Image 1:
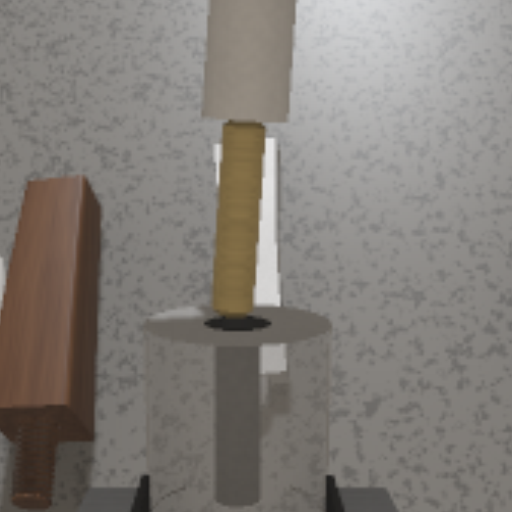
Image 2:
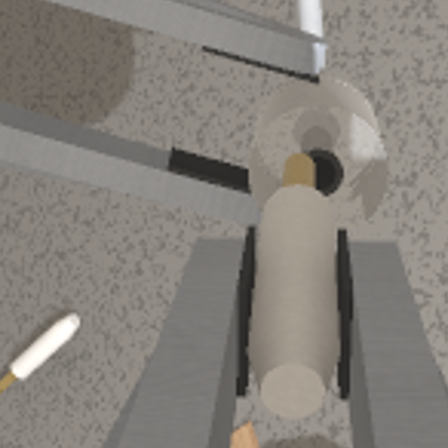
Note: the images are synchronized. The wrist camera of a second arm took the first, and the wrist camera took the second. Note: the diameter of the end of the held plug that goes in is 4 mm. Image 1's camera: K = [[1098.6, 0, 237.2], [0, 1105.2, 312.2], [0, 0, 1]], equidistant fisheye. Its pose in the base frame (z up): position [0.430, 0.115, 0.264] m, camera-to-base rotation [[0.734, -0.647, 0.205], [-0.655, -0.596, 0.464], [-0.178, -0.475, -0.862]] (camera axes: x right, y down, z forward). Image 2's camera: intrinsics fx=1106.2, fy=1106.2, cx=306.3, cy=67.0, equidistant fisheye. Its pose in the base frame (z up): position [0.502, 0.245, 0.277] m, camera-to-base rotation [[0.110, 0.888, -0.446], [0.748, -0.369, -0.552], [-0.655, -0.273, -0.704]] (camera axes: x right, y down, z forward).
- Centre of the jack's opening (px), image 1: (237, 323)
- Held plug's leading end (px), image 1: (231, 314)
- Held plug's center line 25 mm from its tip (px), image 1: (249, 43)
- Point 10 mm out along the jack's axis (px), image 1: (237, 219)
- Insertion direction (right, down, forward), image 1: [0.00, 0.98, 0.21]
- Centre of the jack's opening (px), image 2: (318, 173)
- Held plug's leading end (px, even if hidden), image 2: (299, 166)
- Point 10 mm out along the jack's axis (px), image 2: (319, 195)
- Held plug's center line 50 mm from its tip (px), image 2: (293, 354)
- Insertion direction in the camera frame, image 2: [0.00, -0.17, 0.99]
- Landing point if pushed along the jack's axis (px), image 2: (299, 163)
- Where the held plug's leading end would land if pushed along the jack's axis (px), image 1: (231, 330)
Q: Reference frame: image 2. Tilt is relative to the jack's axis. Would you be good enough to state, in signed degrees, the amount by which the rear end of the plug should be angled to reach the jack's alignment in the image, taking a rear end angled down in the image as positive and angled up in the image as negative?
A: -3.9°
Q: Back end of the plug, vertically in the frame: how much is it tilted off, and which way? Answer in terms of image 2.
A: 3.9°, down
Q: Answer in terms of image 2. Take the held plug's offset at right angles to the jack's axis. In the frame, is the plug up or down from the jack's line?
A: It's up from the line in the frame.
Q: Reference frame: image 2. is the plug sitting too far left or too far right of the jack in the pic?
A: too far left
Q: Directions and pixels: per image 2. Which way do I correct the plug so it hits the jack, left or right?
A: right
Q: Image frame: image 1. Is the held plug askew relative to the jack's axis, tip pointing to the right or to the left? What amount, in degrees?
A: Left, 3.8°
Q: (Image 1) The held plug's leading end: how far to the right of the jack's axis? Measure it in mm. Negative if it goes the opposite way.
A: -0.5
